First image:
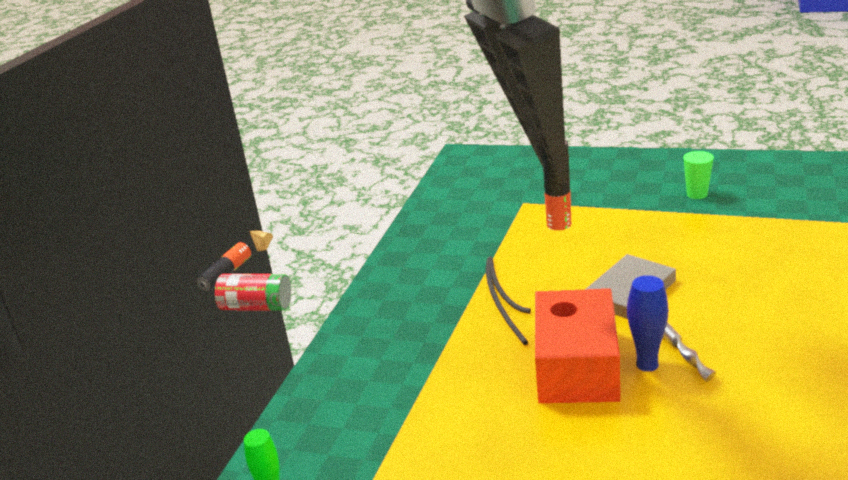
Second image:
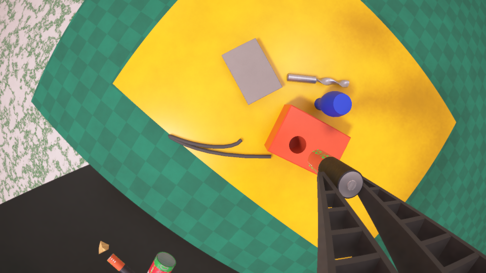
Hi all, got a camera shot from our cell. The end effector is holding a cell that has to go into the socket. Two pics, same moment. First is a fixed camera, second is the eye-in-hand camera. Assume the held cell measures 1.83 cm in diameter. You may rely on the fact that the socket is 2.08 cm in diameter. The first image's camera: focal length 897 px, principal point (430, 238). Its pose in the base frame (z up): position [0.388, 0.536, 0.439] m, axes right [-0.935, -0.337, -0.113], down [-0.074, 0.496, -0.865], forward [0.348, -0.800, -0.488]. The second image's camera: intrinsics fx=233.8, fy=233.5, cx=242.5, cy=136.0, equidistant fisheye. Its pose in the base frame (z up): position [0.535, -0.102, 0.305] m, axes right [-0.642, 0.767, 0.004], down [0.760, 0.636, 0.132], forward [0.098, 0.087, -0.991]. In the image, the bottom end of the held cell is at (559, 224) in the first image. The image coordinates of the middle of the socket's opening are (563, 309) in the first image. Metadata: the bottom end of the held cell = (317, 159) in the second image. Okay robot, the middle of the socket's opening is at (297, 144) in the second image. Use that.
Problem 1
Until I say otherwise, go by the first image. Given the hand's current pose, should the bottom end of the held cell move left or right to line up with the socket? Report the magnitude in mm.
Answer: right, 0.3 mm
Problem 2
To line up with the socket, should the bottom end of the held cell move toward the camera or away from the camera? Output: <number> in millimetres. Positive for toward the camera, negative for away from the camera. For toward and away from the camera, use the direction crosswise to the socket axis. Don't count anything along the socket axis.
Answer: -0.2
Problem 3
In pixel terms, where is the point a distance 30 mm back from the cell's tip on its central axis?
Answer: (557, 188)
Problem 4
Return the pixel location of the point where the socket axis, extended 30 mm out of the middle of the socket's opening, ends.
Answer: (562, 276)
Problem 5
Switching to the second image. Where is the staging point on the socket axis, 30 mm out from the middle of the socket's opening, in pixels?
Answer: (304, 149)
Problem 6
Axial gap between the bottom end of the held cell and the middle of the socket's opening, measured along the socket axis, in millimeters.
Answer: 74.8 mm
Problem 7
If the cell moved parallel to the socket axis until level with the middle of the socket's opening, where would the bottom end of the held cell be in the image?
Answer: (297, 145)
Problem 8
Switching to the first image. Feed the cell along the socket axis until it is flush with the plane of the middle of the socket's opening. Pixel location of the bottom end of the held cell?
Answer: (563, 309)
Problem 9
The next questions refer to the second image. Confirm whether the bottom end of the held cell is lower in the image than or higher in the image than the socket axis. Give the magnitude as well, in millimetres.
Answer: lower, 0.4 mm
